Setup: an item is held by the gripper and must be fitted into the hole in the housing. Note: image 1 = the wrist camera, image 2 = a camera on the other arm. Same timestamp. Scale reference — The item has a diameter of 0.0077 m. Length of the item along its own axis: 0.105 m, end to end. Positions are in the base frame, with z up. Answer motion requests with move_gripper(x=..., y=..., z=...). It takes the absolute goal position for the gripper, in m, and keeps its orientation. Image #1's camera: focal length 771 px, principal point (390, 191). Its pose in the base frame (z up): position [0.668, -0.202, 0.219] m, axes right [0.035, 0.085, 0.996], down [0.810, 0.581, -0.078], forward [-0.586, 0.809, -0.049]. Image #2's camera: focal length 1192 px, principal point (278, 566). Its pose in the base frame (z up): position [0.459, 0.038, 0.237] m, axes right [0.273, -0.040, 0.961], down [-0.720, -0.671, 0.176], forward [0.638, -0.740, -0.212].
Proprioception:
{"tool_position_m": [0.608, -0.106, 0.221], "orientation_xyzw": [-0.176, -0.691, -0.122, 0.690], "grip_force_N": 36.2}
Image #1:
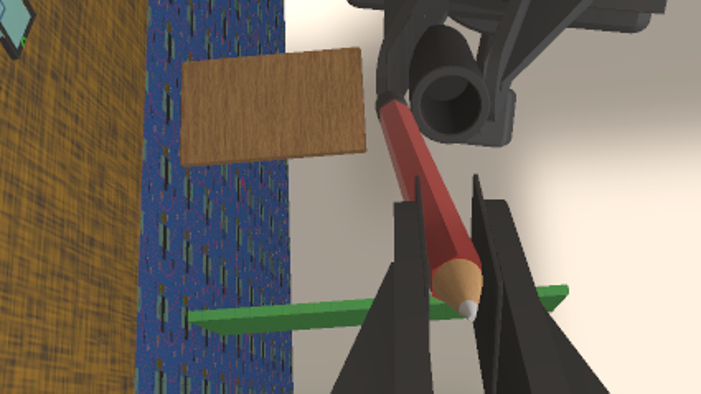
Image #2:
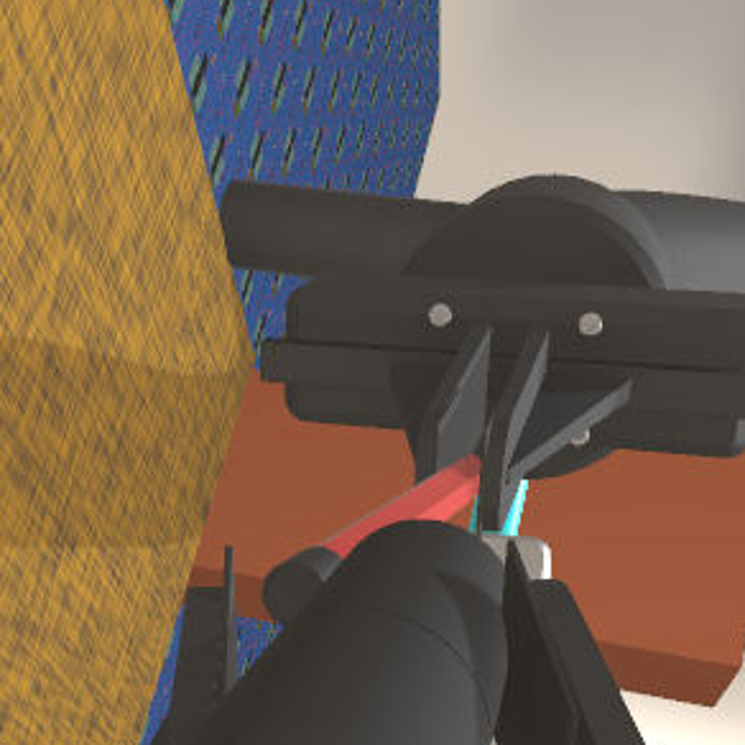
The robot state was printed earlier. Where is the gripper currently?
[0.608, -0.106, 0.221]
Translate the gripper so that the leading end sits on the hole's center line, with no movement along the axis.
move_gripper(x=0.609, y=-0.105, z=0.236)
